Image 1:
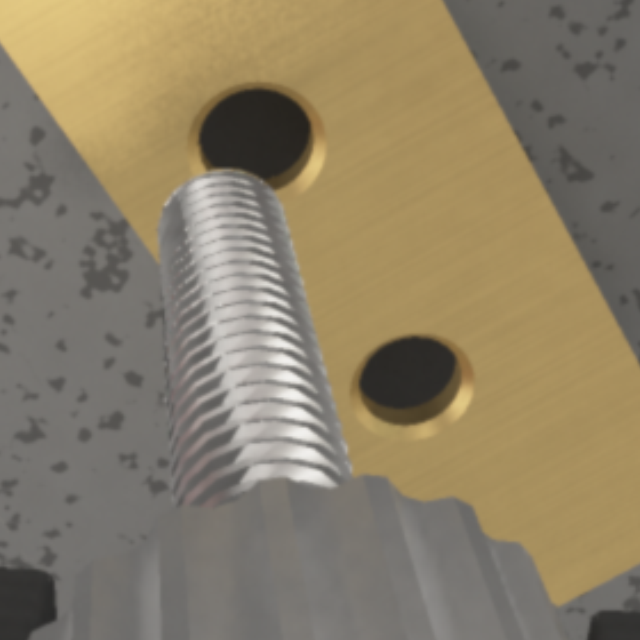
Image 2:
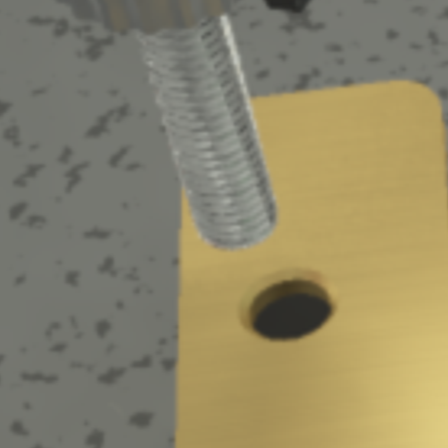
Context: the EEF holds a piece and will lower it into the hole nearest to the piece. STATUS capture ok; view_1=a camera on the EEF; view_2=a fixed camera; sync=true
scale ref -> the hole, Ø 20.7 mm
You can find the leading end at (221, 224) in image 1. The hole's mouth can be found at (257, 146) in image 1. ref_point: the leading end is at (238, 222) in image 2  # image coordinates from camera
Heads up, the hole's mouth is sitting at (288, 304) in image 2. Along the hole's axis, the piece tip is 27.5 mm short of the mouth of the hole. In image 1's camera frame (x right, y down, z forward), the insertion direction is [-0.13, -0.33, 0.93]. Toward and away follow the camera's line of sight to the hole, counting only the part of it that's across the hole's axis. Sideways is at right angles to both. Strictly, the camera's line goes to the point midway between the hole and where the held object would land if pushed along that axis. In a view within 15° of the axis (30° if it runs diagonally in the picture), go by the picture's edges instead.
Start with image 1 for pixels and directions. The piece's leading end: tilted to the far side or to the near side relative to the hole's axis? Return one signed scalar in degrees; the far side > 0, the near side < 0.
-1

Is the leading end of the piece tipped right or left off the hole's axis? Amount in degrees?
2 deg left

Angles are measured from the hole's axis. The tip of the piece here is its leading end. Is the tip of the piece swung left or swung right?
It's swung left.

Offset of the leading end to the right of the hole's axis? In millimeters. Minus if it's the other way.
-7.3

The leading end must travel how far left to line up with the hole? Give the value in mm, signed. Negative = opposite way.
-7.3
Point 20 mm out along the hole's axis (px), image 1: (265, 198)
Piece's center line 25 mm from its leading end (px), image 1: (235, 314)
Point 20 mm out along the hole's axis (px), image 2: (271, 249)
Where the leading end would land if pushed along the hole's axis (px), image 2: (262, 298)
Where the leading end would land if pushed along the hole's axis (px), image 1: (215, 149)
